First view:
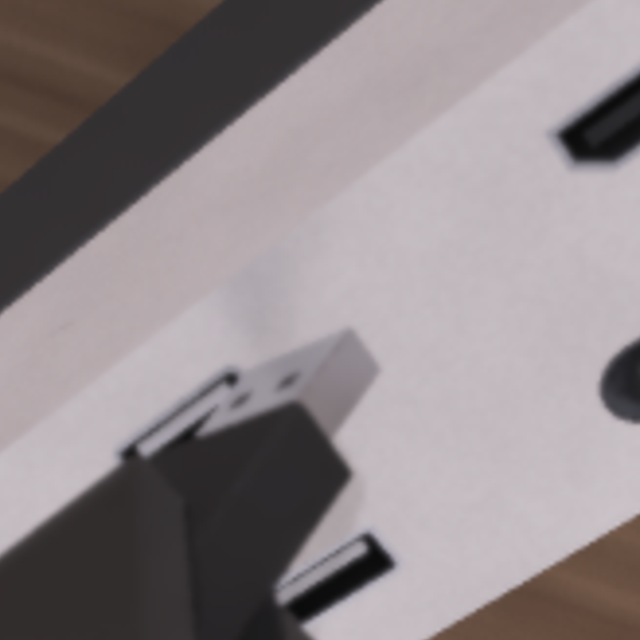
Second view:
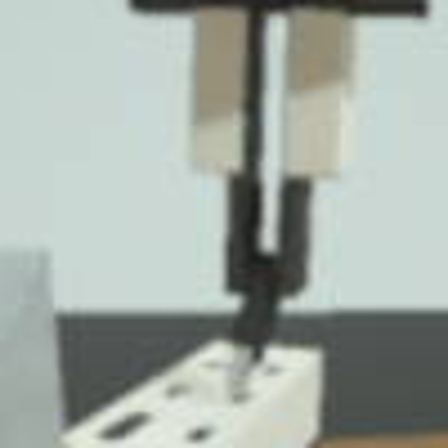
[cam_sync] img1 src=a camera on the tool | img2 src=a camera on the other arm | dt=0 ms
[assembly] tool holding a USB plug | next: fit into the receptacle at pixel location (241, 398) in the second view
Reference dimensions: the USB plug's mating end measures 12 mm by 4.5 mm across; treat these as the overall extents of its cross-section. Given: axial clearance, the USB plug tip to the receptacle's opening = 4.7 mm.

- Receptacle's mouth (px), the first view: (190, 432)
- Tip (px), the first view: (312, 369)
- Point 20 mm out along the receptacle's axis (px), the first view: (197, 561)
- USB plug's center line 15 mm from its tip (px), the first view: (224, 489)
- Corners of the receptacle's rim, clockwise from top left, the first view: (116, 453), (232, 369), (266, 409), (151, 491)
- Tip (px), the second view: (232, 391)
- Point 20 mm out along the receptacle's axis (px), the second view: (244, 331)
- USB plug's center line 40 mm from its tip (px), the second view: (272, 268)
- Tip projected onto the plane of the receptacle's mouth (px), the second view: (232, 407)
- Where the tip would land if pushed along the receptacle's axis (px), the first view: (307, 342)

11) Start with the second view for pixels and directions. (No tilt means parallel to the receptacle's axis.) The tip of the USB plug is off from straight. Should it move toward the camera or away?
away

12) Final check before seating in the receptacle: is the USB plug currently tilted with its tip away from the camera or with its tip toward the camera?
It is tilted with its tip 29.9° toward the camera.

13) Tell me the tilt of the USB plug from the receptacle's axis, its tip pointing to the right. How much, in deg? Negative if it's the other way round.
-15.2

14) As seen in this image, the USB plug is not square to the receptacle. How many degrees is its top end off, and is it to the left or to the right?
15.2 degrees, to the right

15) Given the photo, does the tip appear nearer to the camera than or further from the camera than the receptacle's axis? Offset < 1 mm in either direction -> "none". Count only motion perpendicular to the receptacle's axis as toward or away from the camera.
Nearer

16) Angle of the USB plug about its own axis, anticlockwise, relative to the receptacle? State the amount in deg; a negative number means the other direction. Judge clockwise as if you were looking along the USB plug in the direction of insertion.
0.7
